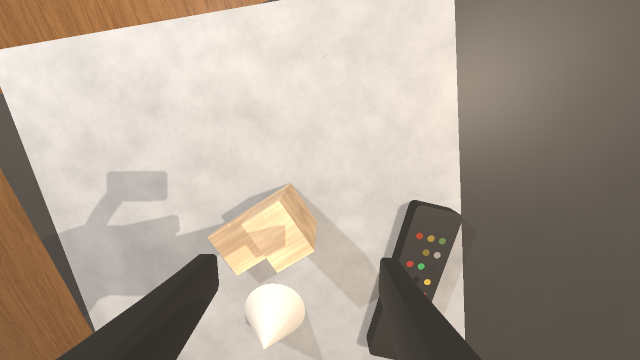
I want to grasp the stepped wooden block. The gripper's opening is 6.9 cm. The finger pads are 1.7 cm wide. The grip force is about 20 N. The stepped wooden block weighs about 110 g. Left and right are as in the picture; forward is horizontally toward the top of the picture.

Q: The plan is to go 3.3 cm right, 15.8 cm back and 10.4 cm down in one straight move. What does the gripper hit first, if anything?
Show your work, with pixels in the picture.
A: Path of the gripper's tip: [298, 272] to [346, 356]
Height above the table: 15.7 cm to 5.2 cm
Nothing is in the way.
Answer: Nothing
